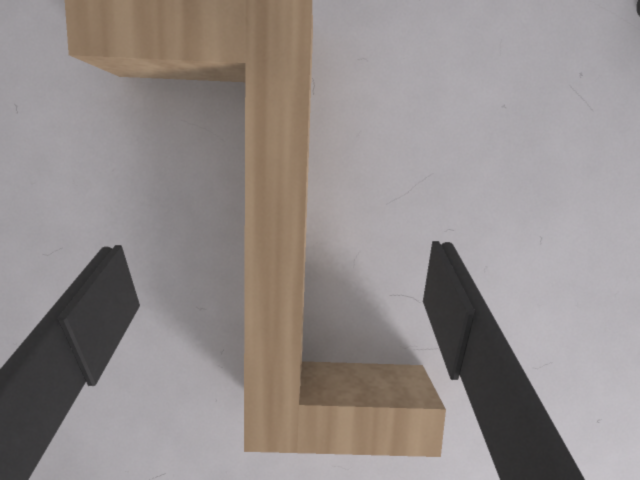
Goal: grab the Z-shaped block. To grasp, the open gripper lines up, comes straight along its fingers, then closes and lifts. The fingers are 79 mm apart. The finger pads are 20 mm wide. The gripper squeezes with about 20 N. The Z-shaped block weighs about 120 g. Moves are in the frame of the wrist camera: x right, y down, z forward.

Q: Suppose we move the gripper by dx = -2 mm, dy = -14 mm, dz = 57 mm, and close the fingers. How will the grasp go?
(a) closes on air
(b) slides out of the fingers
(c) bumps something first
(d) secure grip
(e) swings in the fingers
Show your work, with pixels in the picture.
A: Open fingertips: (190, 228) and (384, 226)
Their height above the table: 11 mm
Way in: clear.
The fingers overlap it by 28 mm from their tips.
Width at the pads: 21 mm
Once gripped, the pads press on it head-on.
Weight: about 120 g
Center of mass: (278, 239)
The pads can hold that.
Answer: d

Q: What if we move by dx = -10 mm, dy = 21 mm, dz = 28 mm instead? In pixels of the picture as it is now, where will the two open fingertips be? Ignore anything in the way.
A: (140, 330) and (375, 327)

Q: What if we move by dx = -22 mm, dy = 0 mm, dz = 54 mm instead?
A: (139, 264) and (336, 261)
